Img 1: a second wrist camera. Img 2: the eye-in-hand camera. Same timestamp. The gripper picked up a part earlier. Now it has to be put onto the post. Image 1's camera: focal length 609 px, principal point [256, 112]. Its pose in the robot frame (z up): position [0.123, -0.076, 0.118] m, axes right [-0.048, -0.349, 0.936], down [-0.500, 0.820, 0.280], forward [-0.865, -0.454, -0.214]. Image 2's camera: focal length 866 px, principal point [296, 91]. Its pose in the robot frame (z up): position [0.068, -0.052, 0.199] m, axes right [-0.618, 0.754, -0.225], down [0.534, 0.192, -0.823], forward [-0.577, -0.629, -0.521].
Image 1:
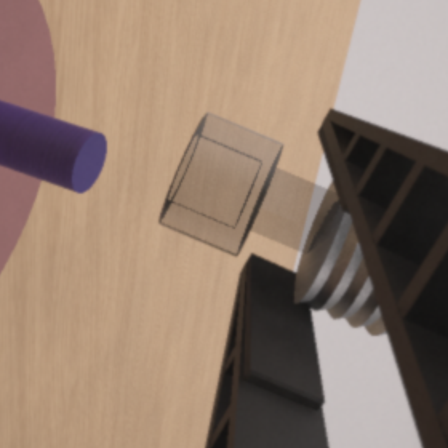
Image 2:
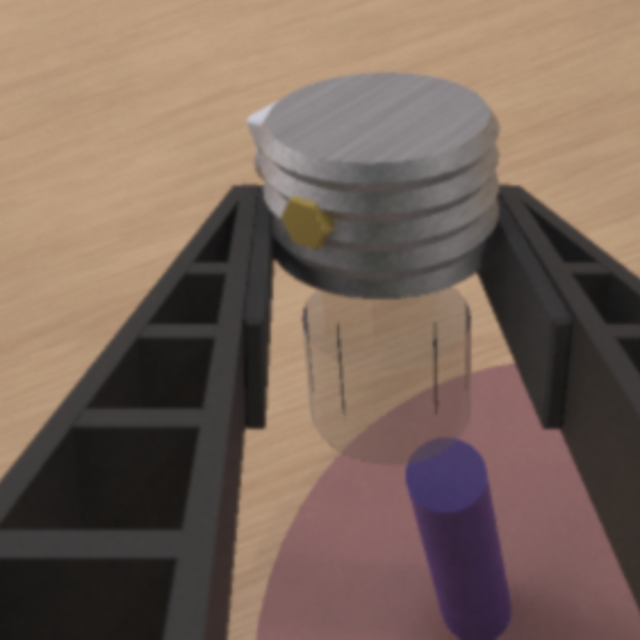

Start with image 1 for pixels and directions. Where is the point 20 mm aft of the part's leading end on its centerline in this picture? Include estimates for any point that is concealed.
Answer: [267, 202]

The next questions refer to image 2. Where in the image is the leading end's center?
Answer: [389, 404]

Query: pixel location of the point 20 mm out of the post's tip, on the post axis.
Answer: [429, 402]

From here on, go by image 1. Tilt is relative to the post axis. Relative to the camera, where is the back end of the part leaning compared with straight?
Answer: Away from the camera

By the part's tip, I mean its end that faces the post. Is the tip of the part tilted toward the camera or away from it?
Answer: toward

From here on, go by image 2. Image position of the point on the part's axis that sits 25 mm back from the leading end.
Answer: [383, 277]

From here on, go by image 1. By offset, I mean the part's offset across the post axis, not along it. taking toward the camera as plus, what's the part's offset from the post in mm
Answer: +3 mm

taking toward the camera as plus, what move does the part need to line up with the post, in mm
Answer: -3 mm

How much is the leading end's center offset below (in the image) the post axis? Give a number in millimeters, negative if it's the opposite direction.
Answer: -6

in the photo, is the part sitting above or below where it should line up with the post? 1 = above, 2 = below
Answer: 1

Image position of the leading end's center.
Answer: [183, 167]

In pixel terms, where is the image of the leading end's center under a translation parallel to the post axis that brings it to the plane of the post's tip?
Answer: [93, 137]

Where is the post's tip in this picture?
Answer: [90, 163]

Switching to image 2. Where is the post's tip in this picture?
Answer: [445, 473]

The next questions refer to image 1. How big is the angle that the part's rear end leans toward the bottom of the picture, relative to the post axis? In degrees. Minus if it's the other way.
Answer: 4

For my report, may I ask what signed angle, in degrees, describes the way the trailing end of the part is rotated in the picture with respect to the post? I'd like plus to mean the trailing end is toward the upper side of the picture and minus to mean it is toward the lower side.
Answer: -4°

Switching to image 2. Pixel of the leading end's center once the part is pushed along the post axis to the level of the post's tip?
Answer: [410, 484]

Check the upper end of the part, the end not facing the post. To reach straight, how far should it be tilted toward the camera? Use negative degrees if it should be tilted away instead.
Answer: 10°
